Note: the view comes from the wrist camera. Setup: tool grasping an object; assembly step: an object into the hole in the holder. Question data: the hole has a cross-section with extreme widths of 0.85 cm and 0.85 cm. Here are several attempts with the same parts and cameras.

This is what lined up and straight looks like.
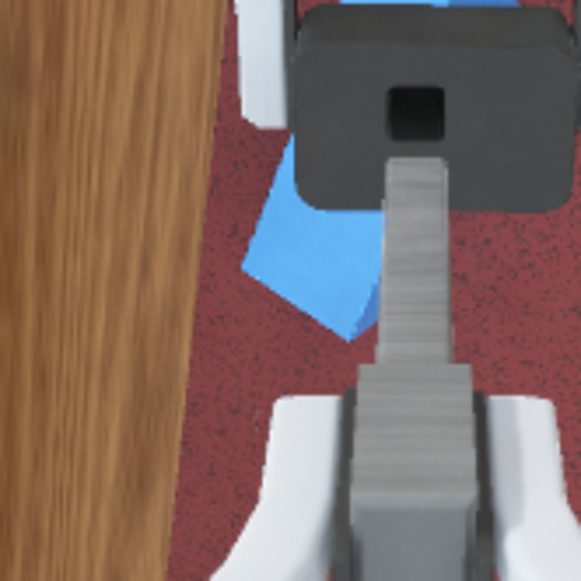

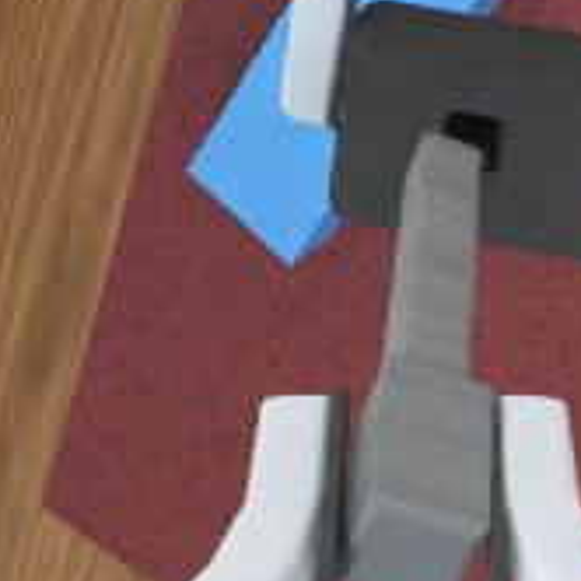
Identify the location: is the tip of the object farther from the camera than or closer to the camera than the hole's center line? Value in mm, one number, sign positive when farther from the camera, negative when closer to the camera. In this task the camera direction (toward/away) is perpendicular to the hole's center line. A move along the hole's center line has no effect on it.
-0.8
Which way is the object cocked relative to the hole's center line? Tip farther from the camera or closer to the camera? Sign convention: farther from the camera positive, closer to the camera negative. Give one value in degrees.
1.7
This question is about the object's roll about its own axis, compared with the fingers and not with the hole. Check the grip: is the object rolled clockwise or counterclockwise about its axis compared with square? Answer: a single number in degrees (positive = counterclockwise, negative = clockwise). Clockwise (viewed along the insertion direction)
-19.9
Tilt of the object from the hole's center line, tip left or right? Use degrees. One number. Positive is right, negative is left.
2.1
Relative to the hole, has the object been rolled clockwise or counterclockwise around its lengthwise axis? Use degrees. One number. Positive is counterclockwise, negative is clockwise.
-10.0
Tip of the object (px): (443, 165)
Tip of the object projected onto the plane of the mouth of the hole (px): (443, 138)

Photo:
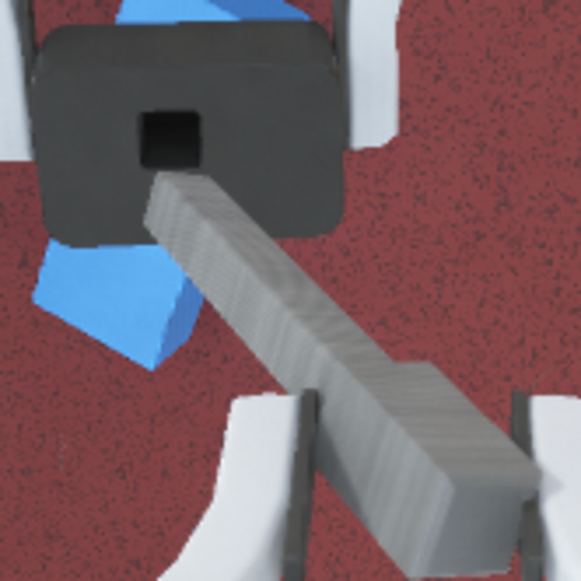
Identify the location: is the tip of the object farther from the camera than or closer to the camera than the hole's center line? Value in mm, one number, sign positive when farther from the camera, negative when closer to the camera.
1.8
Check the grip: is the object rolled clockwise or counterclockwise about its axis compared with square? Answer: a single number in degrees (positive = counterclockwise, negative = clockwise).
-18.4
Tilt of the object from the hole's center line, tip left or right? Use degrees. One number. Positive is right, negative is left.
-21.3
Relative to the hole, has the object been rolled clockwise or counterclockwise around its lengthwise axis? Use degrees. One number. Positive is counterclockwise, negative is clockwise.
-18.3
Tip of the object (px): (178, 202)
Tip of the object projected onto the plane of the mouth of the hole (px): (179, 153)

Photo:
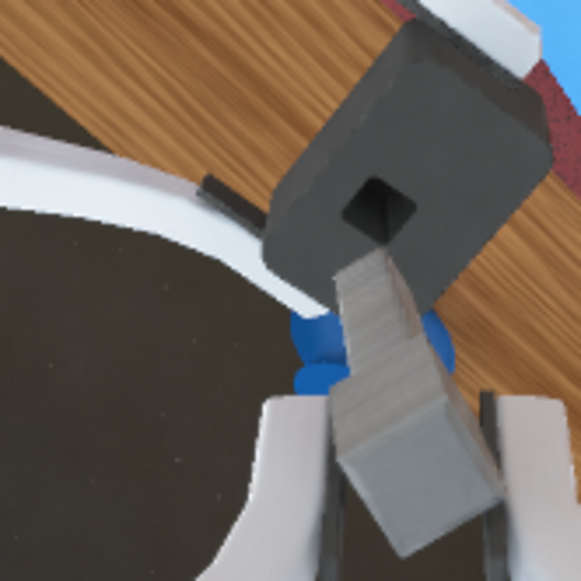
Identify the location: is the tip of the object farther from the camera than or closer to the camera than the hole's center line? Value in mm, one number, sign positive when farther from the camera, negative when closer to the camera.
2.0
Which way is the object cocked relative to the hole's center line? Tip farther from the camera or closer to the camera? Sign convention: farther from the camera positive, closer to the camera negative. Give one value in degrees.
15.9
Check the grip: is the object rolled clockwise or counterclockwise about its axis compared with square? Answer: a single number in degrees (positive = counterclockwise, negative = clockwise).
30.8
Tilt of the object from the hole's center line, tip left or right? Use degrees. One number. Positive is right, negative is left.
-4.2
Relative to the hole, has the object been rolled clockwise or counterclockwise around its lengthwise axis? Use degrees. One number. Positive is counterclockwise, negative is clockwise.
-23.2
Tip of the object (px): (372, 285)
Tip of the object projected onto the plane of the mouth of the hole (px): (376, 223)

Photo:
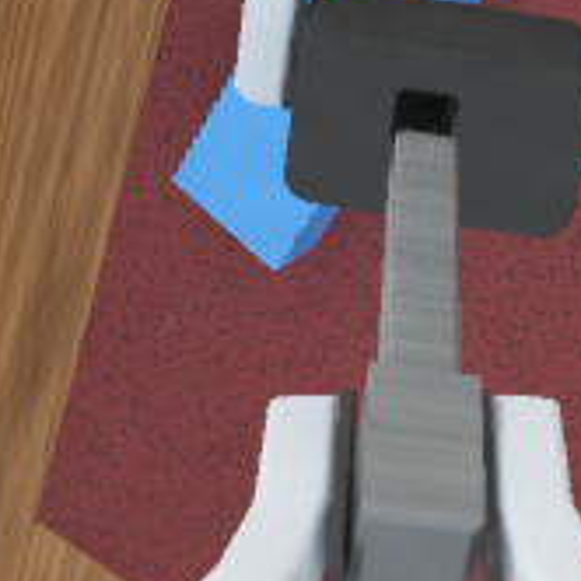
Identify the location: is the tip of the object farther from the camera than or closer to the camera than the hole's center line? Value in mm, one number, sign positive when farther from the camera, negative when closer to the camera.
-0.2
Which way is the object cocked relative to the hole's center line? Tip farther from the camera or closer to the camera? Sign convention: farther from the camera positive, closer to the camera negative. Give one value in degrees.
0.0
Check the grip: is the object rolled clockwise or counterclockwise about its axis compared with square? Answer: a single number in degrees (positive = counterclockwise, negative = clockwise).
-9.0
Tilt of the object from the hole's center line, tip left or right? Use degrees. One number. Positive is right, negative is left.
0.0
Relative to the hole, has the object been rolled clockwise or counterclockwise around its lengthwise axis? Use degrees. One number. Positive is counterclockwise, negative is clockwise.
0.0
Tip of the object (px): (422, 161)
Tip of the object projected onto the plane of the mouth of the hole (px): (423, 119)

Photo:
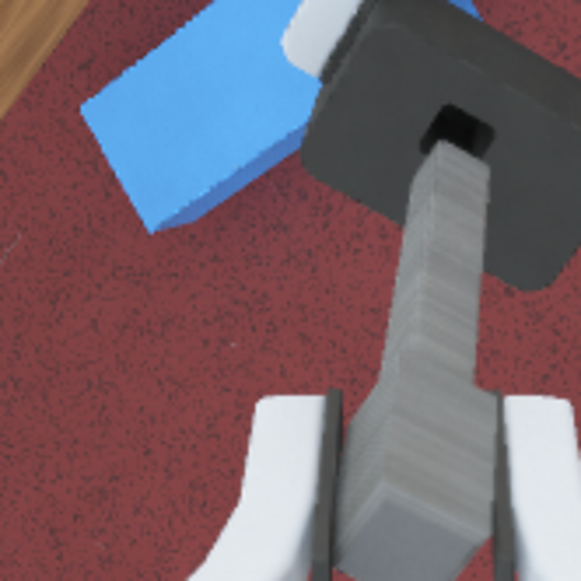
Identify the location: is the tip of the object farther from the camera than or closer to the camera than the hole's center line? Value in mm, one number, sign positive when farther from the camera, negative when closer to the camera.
-0.1
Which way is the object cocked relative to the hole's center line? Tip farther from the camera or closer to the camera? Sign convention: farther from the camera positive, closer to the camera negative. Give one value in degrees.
-0.2
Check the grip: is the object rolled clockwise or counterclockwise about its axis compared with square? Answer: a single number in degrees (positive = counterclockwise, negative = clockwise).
-29.6
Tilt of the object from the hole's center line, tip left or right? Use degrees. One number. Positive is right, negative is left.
-0.1
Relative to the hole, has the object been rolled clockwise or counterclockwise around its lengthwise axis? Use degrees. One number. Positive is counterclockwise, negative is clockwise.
0.0
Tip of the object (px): (451, 176)
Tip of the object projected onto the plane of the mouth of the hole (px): (455, 139)

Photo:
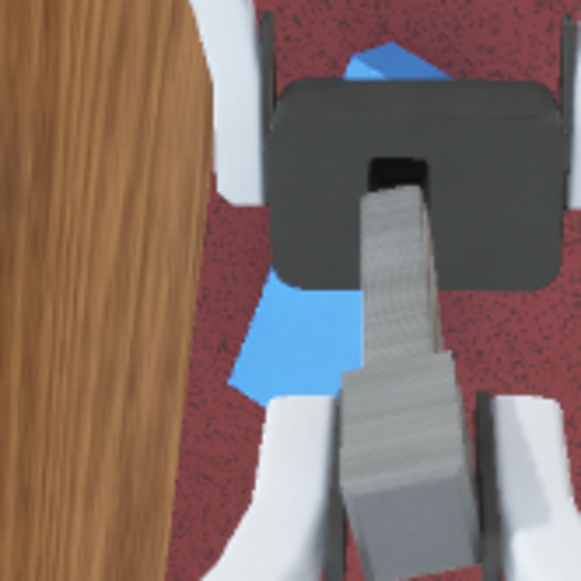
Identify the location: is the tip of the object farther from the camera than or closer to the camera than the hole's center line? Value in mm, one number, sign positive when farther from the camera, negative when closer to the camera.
0.0
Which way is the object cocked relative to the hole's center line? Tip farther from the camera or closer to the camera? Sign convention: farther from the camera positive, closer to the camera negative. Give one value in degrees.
0.0
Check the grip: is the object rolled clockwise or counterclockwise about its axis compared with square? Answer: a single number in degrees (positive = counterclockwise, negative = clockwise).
11.8
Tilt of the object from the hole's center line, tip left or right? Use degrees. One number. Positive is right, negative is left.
-2.0
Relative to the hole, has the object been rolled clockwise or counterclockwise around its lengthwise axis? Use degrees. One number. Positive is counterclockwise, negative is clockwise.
11.8
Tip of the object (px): (396, 216)
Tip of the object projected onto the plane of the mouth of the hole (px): (397, 187)

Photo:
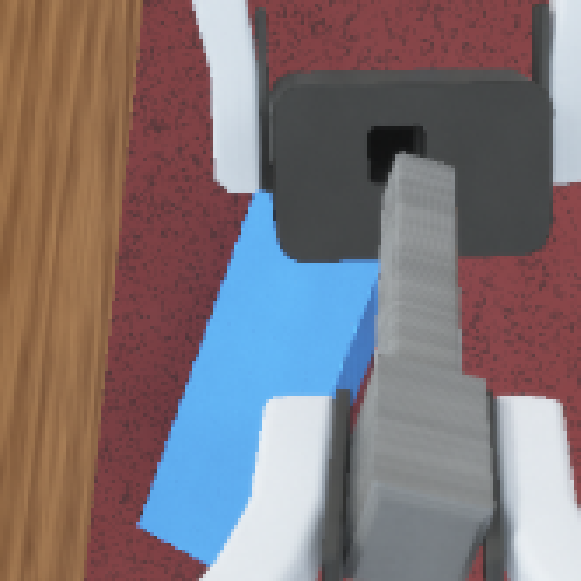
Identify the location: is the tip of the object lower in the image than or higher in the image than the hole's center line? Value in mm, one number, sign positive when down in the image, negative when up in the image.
0.0
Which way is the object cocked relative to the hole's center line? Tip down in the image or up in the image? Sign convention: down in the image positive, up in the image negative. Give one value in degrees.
-14.6
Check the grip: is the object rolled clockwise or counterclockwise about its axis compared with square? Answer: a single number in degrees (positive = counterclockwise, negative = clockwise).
-15.7
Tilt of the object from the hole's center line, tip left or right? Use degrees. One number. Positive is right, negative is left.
7.0
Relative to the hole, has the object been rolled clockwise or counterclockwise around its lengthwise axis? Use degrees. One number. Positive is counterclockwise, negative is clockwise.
-15.7
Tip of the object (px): (418, 185)
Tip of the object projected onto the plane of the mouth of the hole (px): (397, 154)
